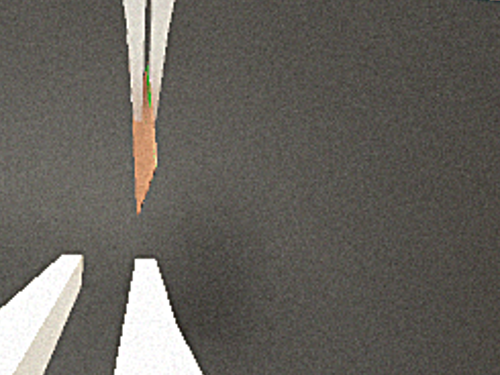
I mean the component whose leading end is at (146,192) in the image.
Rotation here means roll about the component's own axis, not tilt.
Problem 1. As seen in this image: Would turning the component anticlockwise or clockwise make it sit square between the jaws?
Anticlockwise
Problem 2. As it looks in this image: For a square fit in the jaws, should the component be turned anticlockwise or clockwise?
Anticlockwise
